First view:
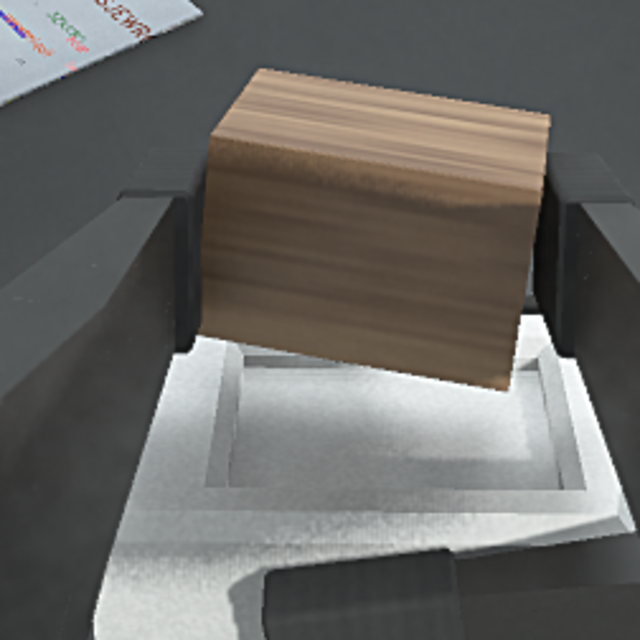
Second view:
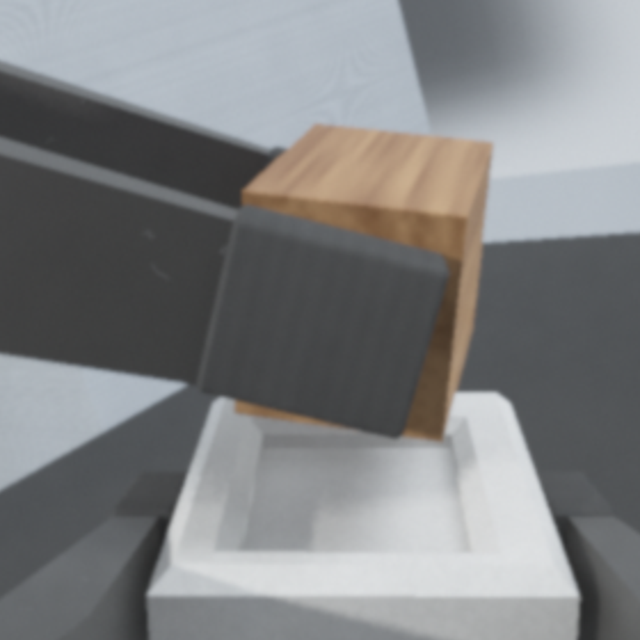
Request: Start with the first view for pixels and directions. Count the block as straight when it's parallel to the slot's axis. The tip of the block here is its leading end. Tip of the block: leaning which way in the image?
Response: Left
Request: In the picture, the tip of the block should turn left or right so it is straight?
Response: right
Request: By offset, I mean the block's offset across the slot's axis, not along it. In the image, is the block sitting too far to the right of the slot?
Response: No
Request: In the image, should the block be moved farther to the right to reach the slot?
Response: Yes
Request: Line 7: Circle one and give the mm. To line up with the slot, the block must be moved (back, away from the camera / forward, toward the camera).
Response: Forward, toward the camera, 0.8 mm
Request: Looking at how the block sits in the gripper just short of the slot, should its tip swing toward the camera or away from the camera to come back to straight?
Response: Its tip should swing 4° away from the camera.
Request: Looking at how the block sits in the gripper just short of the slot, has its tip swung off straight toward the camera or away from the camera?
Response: Its tip has swung 4° toward the camera.
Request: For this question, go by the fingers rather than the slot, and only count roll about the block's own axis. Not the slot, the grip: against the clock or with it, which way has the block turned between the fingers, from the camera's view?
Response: with
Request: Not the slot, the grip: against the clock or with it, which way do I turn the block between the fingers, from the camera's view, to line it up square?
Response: against
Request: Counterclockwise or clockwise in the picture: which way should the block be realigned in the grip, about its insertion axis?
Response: counterclockwise
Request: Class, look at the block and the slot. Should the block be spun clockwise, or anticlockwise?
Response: anticlockwise
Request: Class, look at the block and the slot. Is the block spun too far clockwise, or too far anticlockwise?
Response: clockwise
